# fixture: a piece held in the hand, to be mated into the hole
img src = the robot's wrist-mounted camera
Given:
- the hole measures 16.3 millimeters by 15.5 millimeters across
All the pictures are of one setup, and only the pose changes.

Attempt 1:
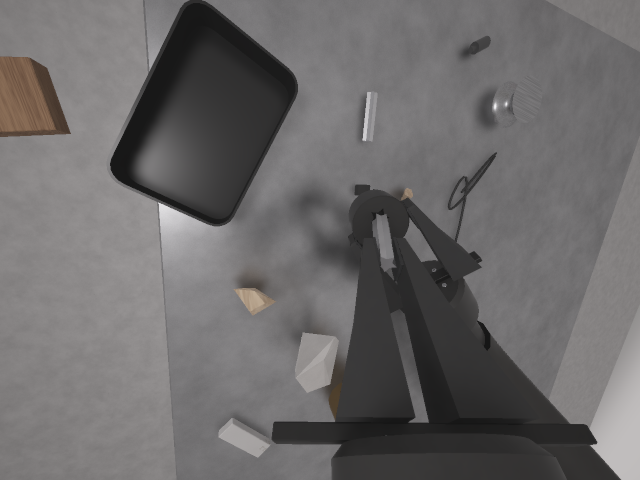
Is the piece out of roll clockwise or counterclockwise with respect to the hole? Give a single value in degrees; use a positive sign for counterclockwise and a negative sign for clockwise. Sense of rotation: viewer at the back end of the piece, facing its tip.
-19

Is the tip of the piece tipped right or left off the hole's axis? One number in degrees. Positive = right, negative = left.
8

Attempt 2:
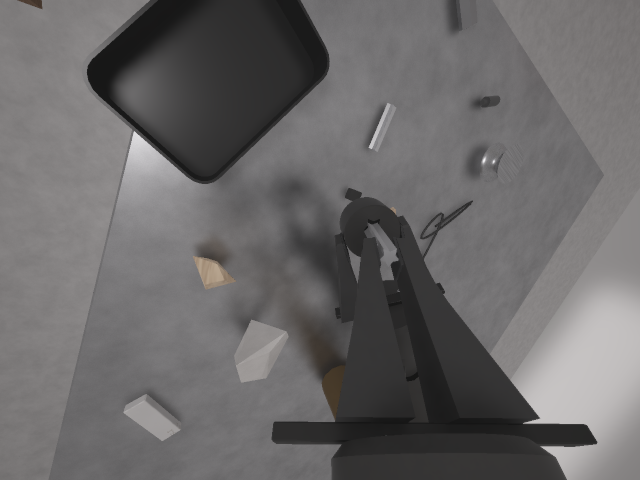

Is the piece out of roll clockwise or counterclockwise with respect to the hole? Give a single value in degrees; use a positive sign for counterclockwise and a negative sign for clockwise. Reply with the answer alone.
0

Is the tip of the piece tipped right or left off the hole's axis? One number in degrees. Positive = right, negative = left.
3
